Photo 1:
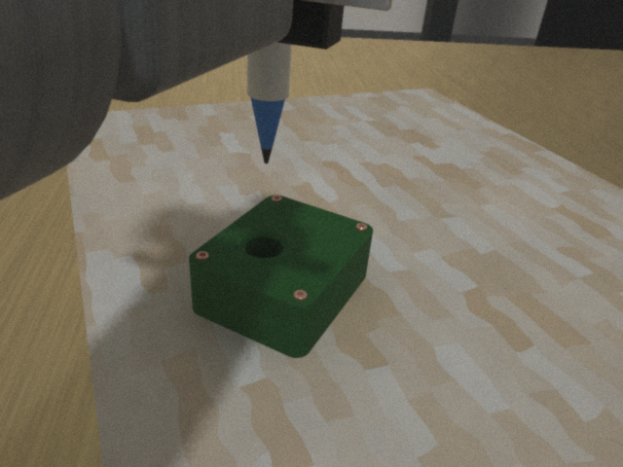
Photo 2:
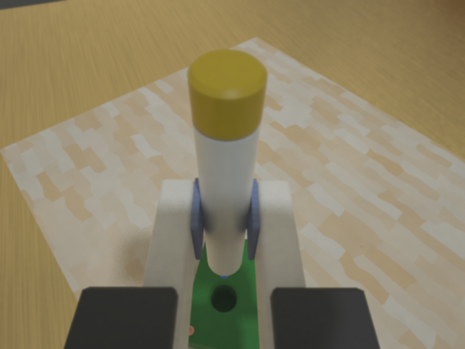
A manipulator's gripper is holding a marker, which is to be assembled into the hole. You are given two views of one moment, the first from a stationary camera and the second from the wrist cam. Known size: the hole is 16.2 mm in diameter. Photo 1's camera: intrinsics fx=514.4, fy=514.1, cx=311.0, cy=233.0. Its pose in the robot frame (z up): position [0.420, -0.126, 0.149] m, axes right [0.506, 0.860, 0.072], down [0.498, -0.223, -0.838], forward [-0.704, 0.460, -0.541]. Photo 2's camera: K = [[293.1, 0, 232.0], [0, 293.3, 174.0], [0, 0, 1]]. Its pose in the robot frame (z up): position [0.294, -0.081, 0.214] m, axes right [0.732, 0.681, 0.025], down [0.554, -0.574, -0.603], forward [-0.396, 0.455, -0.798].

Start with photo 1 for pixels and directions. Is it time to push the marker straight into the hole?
Yes. It's lined up and straight, so slide it straight in.

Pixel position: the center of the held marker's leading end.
[266, 163]

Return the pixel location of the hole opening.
[264, 244]

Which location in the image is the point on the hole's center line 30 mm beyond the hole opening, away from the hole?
[265, 179]

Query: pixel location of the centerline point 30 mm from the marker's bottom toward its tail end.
[268, 83]

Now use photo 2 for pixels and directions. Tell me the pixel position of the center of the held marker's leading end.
[224, 278]

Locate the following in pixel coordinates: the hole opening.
[224, 297]

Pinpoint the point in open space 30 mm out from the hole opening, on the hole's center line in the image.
[224, 282]

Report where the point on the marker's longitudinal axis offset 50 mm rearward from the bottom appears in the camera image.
[225, 234]

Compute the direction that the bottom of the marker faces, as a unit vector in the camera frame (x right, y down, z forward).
[-0.03, 0.60, 0.80]

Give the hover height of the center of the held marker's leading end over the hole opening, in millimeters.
37.3 mm

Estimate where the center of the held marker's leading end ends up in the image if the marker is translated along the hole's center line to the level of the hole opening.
[224, 298]

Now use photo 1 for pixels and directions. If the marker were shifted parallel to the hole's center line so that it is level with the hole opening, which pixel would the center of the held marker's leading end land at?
[264, 244]
